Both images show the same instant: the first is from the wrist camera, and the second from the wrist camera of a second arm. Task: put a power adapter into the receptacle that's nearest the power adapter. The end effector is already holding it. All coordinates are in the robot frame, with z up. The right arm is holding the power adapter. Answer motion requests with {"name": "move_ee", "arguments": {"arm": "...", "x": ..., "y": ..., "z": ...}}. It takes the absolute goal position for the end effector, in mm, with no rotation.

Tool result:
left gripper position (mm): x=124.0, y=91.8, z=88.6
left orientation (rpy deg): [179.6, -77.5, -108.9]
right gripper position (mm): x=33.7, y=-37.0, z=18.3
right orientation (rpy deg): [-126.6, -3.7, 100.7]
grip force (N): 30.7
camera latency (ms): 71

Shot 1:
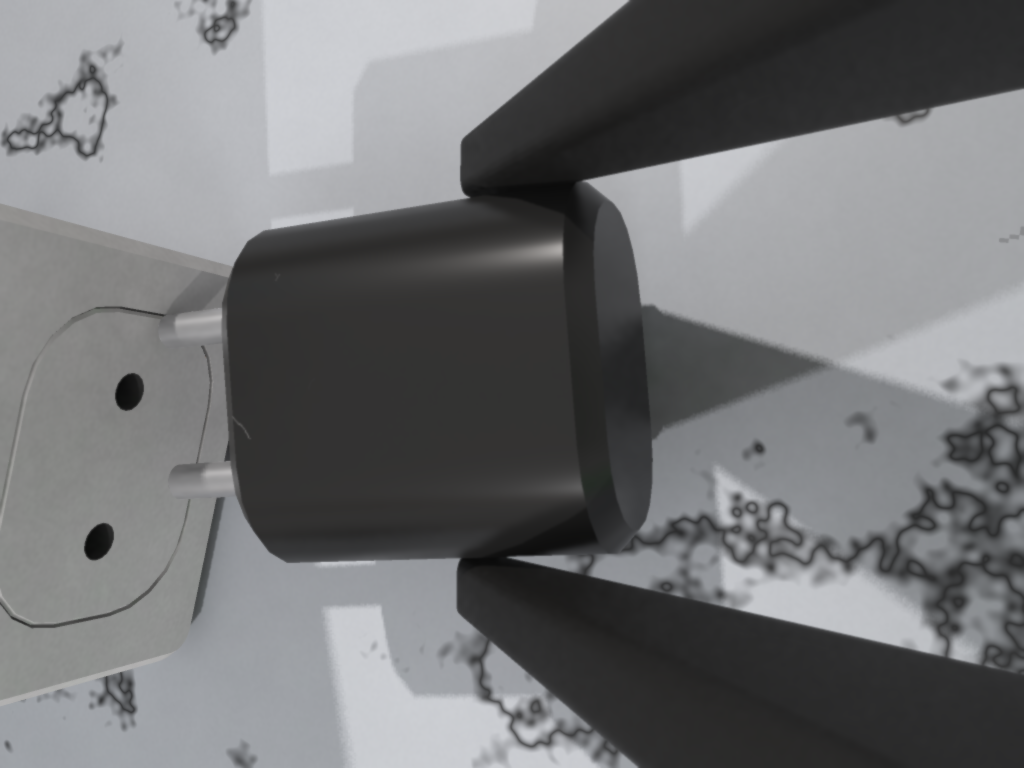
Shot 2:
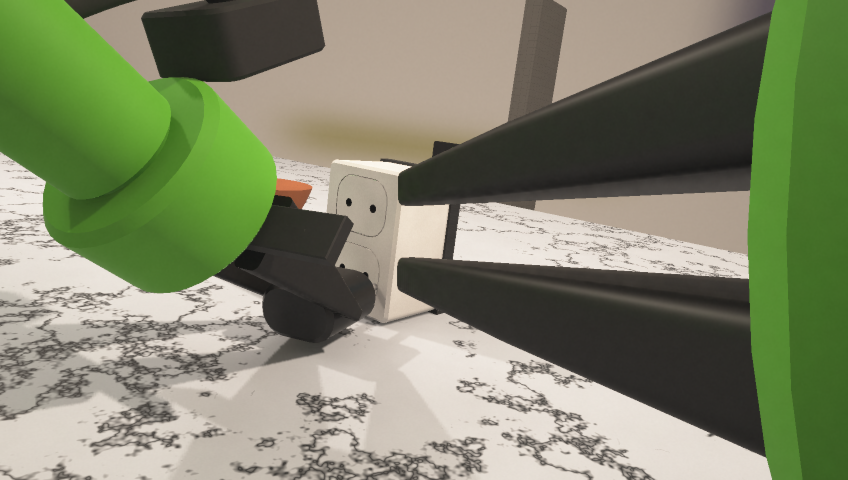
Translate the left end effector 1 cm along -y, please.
{"name": "move_ee", "arguments": {"arm": "left", "x": 124.0, "y": 81.8, "z": 88.6}}

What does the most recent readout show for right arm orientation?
[-126.6, -3.7, 100.7]
